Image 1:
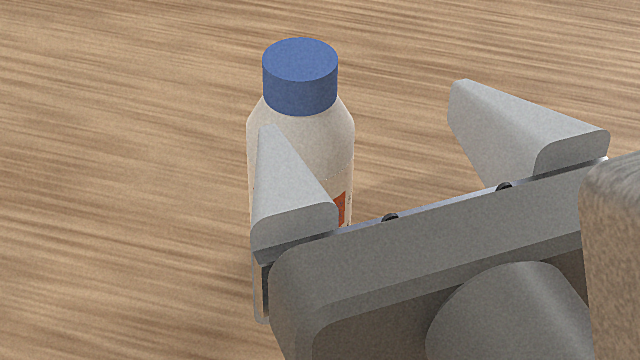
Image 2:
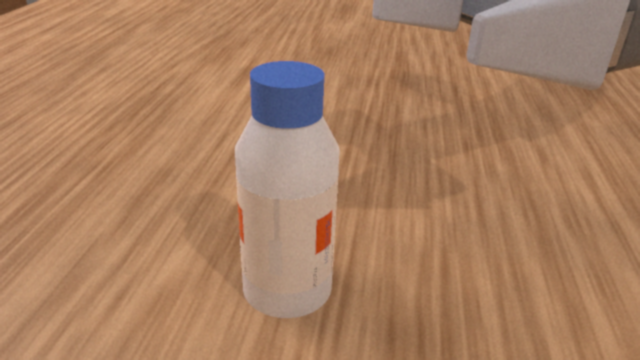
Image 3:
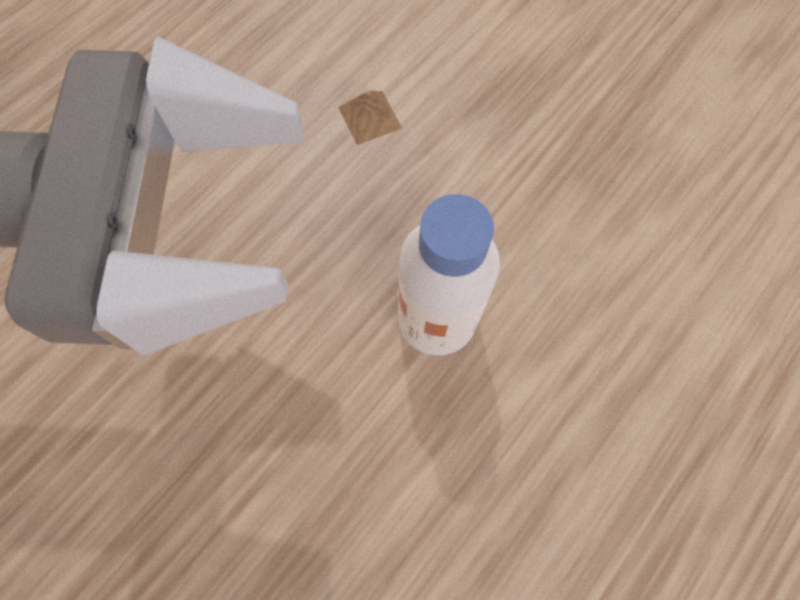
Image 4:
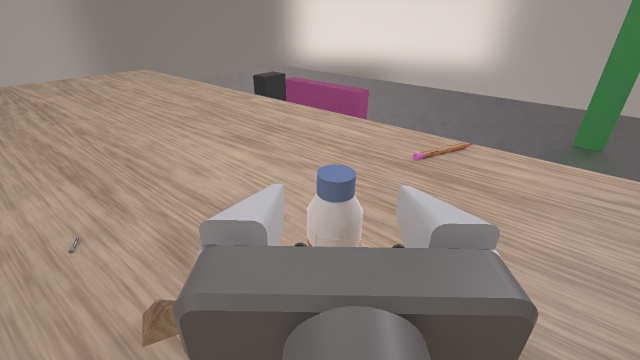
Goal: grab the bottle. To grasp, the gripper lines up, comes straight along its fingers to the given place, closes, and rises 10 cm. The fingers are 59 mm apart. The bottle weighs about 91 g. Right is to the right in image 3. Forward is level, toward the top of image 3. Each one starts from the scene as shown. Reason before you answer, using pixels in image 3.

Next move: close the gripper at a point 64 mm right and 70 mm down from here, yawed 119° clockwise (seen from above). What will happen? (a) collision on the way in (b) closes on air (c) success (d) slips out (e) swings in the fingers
Open fingertips: [399, 247] and [511, 308]
Their height above the table: 51 mm
Way in: clear.
The fingers overlap it by 17 mm from their tips.
Width at the pads: 41 mm
Once gripped, the pads press on it about 10° from head-on.
Weight: about 91 g
Center of mass: [444, 284]
The pads can hold that.
Answer: c

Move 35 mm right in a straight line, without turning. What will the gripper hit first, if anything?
Path of the gripper's tip: [293, 200] to [391, 200]
Height above the table: 122 mm to 122 mm
Nothing is in the way.
Answer: Nothing
